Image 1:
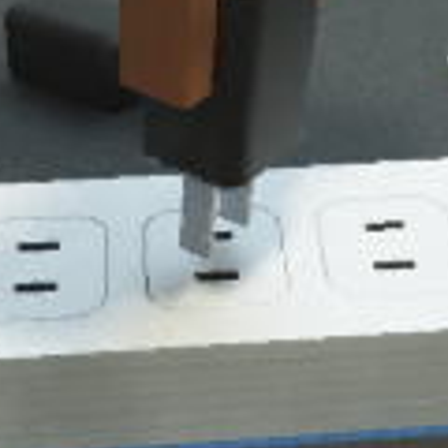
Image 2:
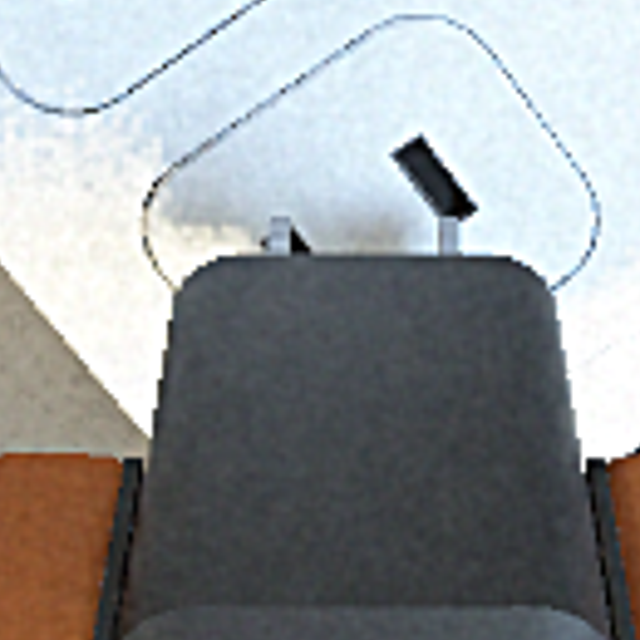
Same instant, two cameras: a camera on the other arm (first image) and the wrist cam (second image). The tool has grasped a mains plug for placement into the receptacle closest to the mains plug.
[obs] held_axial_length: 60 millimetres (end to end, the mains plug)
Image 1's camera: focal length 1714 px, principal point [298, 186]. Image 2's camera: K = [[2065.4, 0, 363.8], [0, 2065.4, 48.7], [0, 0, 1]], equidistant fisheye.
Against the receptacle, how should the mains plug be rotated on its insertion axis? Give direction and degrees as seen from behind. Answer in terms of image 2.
Anticlockwise 36.5°

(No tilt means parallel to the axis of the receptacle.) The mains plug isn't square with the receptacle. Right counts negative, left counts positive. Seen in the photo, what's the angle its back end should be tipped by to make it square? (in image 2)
2.9°

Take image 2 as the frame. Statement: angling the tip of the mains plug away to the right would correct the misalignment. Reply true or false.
true

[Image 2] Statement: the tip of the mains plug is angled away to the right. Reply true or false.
false

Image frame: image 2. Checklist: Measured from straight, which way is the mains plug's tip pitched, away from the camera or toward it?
The tip is pitched 4.6° toward the camera.

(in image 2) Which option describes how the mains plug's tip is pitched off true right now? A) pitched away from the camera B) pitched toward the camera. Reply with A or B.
B
